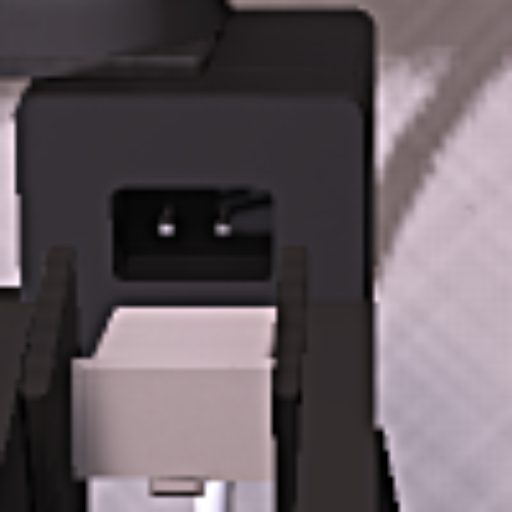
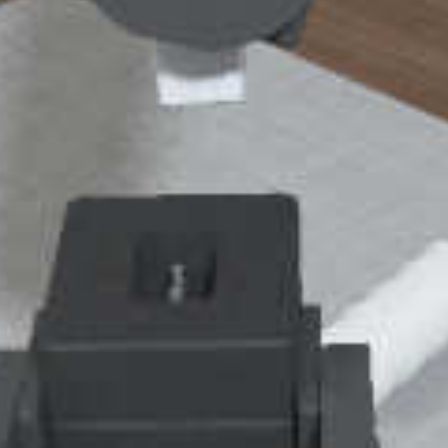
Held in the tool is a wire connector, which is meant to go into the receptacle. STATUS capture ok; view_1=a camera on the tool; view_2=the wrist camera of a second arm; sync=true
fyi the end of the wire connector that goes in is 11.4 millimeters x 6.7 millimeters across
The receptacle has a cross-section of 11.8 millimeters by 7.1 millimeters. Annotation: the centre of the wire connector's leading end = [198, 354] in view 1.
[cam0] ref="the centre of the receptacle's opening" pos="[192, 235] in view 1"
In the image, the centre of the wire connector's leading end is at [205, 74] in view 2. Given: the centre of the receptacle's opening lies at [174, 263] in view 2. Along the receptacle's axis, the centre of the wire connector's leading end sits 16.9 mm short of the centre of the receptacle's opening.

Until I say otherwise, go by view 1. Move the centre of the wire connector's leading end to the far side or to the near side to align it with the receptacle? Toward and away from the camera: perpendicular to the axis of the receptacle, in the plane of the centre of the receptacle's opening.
near side
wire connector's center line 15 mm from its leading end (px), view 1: [176, 421]
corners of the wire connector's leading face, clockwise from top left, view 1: [113, 305], [282, 306], [283, 402], [115, 401]
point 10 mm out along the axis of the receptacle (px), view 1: [181, 277]
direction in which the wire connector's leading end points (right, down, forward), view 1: [0.05, -0.17, 0.98]
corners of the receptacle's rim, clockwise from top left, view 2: [138, 230], [219, 229], [213, 299], [127, 300]
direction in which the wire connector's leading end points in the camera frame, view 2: [0.08, 0.88, 0.48]
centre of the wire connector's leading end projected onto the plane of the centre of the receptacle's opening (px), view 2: [213, 253]
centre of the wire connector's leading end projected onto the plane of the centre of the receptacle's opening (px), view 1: [216, 277]
